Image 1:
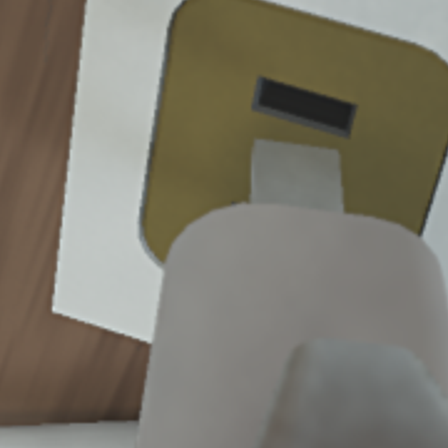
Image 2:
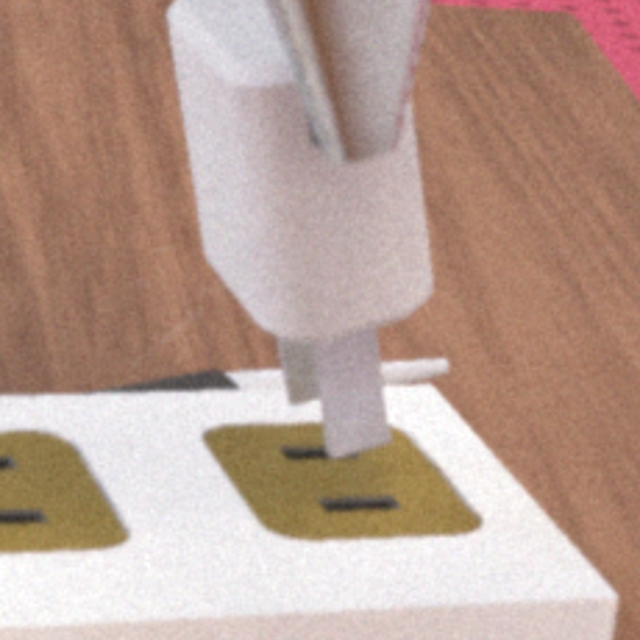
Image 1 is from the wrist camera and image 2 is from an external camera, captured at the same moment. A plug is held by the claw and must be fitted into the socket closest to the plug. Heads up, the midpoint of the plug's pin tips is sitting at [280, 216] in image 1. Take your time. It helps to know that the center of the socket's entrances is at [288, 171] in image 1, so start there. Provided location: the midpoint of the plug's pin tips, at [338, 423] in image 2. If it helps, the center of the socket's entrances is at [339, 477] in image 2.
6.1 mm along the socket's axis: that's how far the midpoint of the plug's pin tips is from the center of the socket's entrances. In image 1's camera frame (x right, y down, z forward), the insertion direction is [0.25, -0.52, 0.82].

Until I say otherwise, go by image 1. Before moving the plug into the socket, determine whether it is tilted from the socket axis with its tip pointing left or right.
left

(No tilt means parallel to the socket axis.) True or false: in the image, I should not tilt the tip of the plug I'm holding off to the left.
True

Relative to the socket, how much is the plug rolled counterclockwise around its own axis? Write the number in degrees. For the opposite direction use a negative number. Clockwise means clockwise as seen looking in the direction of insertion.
0.7
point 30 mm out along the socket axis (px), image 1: [173, 433]
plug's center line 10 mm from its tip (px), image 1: [281, 302]
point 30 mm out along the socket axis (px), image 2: [372, 200]
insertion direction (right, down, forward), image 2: [-0.09, 0.92, 0.38]
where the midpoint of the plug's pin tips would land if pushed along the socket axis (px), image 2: [331, 478]
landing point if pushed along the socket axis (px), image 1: [299, 173]

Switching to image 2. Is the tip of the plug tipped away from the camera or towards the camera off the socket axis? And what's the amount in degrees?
6.7 degrees away

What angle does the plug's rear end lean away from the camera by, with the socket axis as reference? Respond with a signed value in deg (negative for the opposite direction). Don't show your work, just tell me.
-6.7
